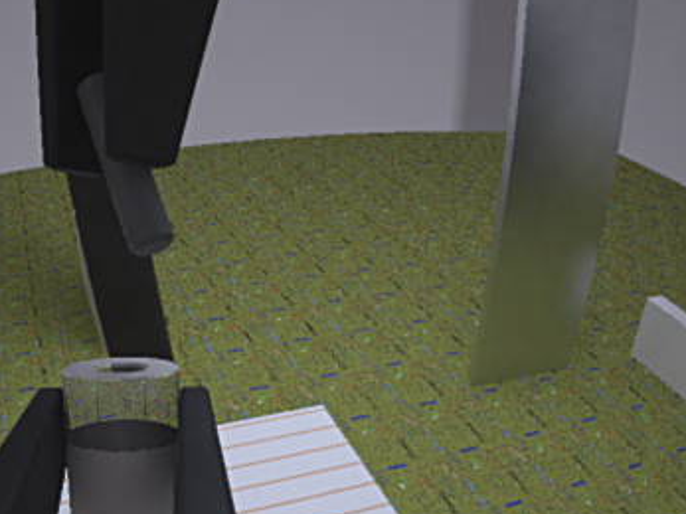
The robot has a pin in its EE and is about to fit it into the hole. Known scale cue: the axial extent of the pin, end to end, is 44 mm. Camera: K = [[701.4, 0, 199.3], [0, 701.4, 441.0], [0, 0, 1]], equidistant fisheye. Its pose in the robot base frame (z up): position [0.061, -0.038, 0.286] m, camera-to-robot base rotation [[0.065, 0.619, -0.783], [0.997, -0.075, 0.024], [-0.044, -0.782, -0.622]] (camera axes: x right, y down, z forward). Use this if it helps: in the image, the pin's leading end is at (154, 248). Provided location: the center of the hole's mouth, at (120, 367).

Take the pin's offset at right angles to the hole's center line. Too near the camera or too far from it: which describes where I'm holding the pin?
Too far from it.

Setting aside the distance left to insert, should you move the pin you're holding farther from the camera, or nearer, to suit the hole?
Nearer

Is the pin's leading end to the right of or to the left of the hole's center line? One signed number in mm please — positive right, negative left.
7.4

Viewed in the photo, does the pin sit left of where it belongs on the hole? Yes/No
No

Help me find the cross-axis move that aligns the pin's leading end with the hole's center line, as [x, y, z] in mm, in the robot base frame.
[6.0, -7.1, 2.8]

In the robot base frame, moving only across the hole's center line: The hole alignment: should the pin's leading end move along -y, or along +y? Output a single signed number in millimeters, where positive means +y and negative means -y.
-7.1

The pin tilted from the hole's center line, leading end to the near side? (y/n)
yes

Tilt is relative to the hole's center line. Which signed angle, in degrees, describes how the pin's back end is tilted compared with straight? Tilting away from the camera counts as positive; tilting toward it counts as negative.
+20°

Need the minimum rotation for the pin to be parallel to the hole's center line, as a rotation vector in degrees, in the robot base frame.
[-17, 19, -8]

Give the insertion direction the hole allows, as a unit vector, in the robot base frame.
[0.36, -0.06, -0.93]
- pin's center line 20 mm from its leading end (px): (126, 167)
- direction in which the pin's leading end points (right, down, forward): [0.32, 0.95, -0.03]
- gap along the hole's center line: 24.3 mm
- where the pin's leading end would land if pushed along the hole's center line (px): (155, 361)
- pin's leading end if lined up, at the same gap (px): (118, 249)
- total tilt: 26°
